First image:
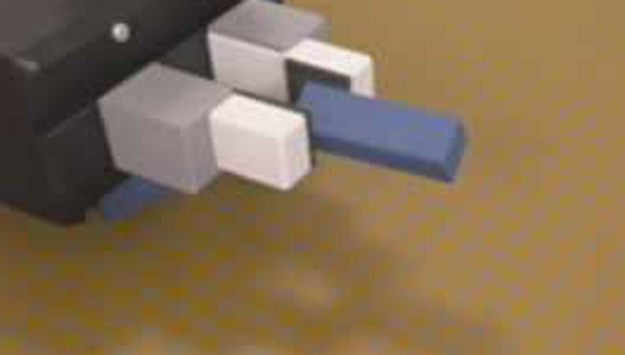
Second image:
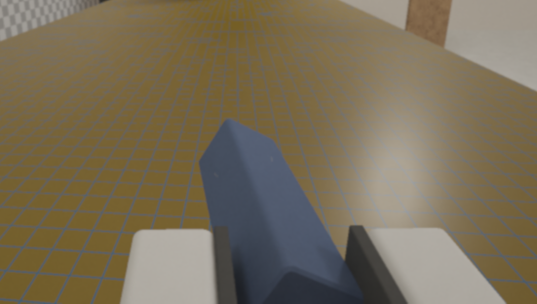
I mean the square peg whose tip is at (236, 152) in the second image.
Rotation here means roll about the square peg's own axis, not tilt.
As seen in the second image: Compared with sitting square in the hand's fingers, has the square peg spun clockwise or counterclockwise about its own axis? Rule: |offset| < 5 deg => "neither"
clockwise

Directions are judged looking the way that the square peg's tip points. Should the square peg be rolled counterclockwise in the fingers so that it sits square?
yes

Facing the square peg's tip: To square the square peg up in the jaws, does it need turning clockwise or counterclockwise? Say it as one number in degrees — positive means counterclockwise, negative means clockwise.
-31

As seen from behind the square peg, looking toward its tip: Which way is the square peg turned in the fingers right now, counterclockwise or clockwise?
clockwise
